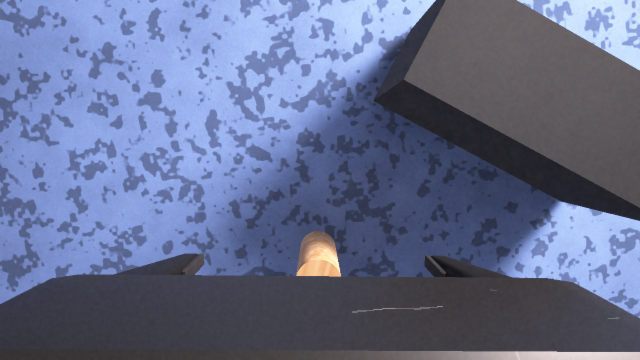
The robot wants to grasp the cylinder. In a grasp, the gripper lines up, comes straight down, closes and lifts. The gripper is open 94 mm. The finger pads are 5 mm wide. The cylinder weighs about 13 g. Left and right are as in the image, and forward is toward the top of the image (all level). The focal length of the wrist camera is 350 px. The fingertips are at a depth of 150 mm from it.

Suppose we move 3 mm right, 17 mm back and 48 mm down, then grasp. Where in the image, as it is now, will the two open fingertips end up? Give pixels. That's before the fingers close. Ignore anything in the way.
(238, 259) and (403, 261)

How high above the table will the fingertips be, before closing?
27 mm

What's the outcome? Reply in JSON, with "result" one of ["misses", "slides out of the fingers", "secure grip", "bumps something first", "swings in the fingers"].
{"result": "secure grip"}

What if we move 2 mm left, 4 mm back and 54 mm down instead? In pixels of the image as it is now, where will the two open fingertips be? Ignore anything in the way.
(231, 234) and (392, 236)

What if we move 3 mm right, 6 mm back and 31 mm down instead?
(230, 249) and (411, 251)
